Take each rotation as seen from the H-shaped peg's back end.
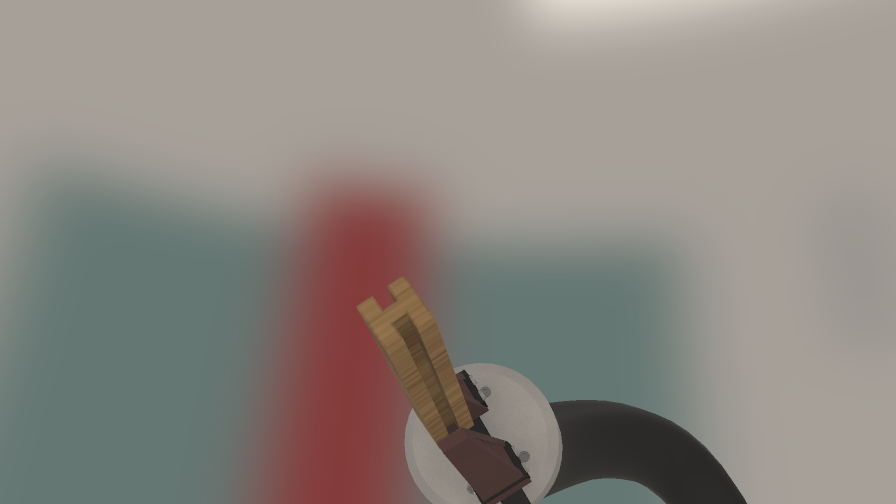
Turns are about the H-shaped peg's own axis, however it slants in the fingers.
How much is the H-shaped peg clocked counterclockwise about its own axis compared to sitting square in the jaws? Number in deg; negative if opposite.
-5

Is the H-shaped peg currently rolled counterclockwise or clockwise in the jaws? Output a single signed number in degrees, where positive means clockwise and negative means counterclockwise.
5
